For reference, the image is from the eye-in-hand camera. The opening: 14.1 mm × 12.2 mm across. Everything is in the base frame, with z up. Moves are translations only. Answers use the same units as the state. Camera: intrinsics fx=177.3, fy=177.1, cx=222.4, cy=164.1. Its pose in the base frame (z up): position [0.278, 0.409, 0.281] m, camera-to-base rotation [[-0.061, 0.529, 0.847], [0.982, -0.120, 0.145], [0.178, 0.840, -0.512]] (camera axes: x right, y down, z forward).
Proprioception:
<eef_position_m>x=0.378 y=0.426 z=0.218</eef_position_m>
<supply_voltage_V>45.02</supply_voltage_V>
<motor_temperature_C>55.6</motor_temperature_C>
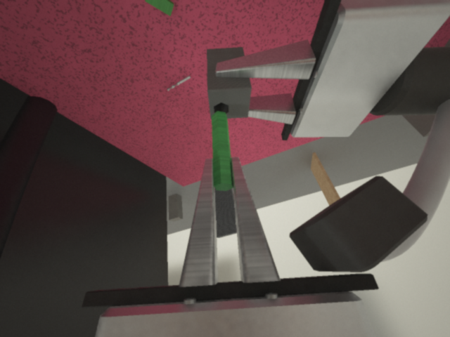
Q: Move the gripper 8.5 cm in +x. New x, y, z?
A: x=0.463 y=0.426 z=0.218
